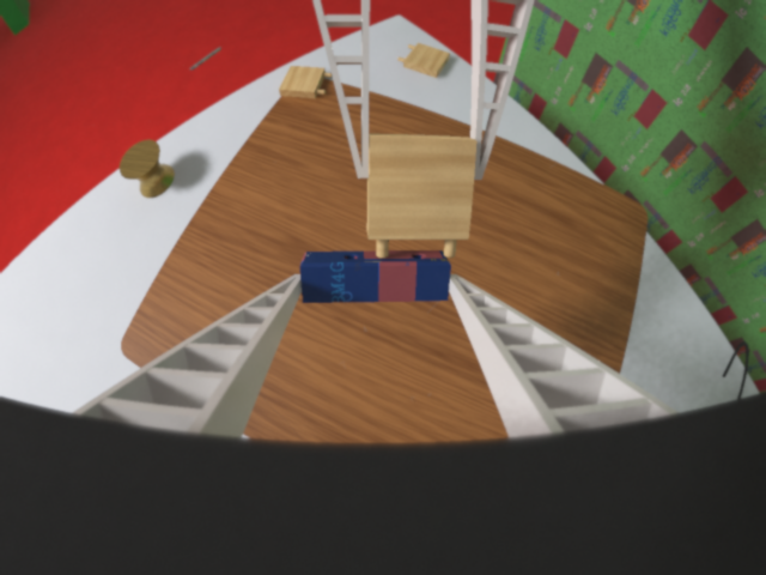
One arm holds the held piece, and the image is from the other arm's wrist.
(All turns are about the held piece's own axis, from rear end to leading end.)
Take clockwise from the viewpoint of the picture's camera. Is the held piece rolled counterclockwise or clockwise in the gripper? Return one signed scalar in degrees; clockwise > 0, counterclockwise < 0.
0

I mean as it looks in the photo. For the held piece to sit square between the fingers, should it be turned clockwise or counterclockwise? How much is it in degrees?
0°
